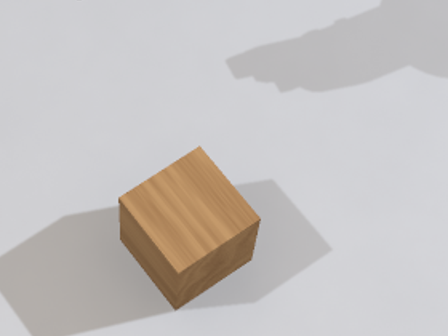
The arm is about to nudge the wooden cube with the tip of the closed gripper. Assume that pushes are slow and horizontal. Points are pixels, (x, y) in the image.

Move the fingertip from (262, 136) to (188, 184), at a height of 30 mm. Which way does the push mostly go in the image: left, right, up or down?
left

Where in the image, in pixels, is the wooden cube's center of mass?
(187, 229)

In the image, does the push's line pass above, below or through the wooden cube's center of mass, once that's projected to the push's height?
Above it

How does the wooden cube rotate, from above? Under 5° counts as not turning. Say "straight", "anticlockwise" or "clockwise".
anticlockwise
